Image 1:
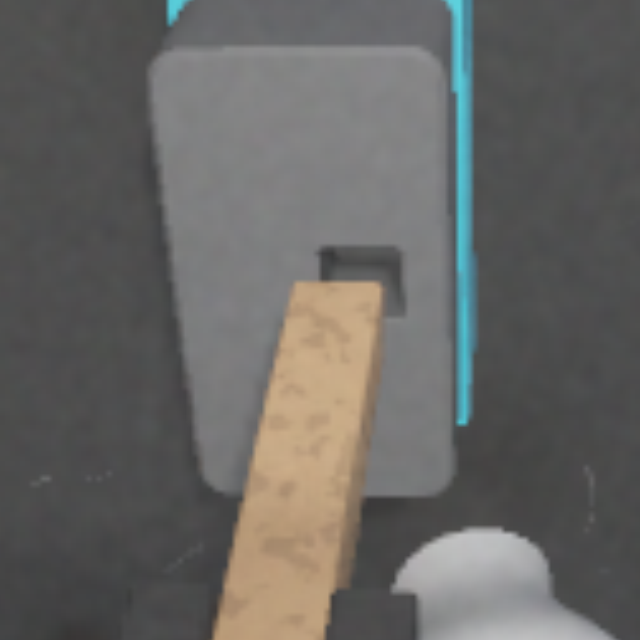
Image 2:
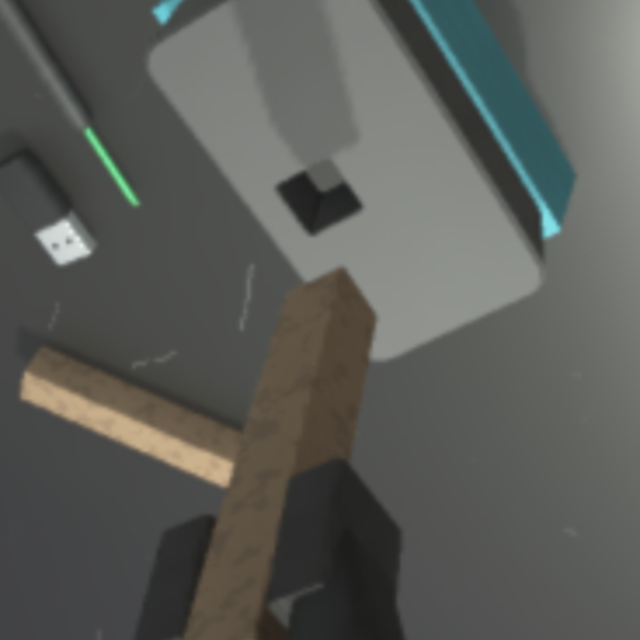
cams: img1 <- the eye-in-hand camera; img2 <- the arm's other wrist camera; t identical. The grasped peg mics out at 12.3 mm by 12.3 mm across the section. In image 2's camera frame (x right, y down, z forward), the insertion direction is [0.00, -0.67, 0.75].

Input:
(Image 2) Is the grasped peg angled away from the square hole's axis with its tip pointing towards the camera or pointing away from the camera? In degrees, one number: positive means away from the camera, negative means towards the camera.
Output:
2
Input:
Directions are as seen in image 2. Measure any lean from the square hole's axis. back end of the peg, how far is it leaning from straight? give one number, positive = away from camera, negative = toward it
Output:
-2°
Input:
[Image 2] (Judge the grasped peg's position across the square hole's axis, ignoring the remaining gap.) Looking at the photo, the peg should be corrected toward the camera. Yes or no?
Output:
Yes
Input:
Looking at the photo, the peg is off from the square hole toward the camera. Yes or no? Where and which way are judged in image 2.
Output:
No
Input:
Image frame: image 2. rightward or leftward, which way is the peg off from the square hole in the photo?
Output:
rightward
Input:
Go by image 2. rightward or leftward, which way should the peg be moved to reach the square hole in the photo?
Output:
leftward
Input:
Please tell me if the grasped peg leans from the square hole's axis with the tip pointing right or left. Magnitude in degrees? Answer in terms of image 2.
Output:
1° right
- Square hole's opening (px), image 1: (361, 284)
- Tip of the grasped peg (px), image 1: (339, 319)
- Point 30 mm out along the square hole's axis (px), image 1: (339, 400)
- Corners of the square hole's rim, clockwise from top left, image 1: (317, 248), (400, 249), (403, 319), (323, 318)
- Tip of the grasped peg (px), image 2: (332, 305)
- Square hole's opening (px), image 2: (318, 197)
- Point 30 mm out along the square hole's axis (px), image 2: (296, 279)
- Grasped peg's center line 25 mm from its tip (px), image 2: (311, 385)
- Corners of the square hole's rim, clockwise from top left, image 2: (273, 187), (328, 156), (364, 208), (309, 236)
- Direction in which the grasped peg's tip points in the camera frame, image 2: [0.02, -0.64, 0.77]
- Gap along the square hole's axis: 25 mm
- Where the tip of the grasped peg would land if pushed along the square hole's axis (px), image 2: (346, 236)
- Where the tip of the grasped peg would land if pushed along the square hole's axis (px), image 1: (358, 228)
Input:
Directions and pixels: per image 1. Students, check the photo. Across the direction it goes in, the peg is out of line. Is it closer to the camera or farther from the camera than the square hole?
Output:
Closer
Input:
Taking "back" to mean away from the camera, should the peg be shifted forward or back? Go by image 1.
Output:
back
